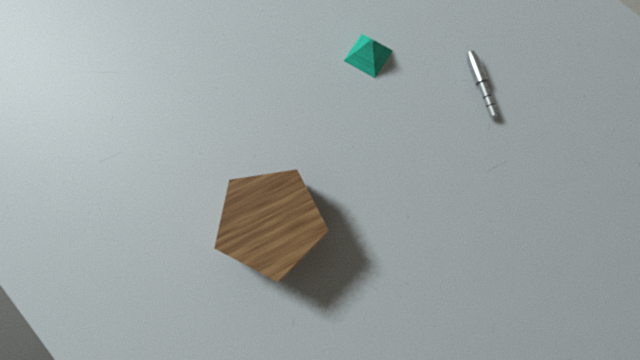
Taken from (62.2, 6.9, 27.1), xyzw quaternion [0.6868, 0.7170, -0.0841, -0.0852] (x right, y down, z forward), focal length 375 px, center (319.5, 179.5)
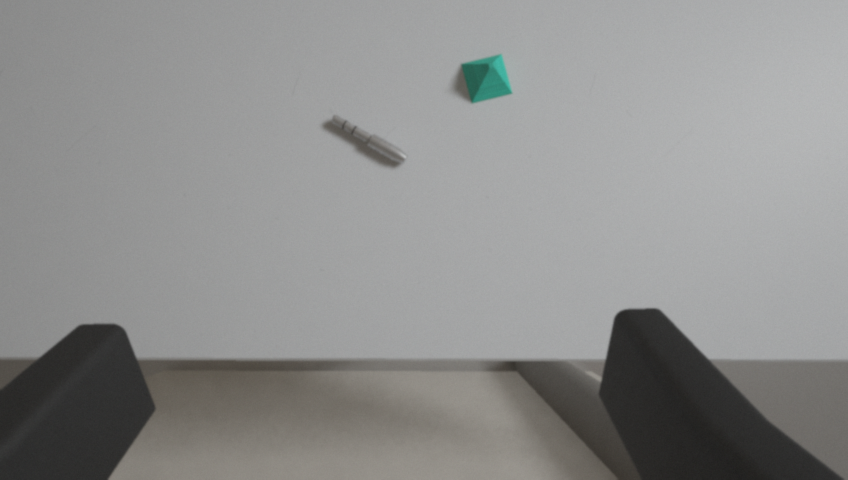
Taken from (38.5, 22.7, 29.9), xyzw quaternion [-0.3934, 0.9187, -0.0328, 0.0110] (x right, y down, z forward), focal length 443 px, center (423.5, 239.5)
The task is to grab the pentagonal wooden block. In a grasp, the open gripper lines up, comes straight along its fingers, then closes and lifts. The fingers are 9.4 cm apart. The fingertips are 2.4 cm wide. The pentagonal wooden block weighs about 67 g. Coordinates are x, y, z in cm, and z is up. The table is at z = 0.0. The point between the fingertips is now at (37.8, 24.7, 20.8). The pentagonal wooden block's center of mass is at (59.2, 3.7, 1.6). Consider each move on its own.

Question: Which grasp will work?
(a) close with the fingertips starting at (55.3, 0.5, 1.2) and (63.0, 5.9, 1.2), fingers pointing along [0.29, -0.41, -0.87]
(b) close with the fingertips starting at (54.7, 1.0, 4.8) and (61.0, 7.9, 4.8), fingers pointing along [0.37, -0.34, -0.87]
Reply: (a)

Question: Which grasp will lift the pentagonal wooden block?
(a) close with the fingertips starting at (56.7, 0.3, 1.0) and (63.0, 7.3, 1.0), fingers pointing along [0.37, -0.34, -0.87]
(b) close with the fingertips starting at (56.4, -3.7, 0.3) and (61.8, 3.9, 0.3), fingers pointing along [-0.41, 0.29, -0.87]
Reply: (a)

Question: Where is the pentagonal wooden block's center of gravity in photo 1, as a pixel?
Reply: (272, 223)

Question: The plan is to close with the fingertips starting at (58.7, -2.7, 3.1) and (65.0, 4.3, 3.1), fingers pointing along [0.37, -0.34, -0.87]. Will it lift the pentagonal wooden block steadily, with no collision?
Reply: No

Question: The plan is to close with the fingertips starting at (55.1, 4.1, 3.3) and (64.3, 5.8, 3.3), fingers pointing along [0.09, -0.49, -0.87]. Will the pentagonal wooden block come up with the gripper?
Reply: No

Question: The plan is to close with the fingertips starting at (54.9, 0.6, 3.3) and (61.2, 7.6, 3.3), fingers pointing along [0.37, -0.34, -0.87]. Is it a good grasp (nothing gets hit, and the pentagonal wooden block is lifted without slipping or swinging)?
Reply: No

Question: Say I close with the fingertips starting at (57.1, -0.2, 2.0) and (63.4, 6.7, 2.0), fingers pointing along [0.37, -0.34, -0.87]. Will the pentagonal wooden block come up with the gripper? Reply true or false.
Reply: true

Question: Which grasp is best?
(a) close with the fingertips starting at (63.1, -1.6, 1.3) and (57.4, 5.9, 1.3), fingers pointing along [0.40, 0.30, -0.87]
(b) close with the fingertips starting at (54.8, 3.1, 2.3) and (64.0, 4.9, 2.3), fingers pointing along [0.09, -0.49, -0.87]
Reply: (b)

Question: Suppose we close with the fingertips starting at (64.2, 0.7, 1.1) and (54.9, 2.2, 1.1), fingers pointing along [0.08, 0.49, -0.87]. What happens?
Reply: It's held firmly, and lifts cleanly.

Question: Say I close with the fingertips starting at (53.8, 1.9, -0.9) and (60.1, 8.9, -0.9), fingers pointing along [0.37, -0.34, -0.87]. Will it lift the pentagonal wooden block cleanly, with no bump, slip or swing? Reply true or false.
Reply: false
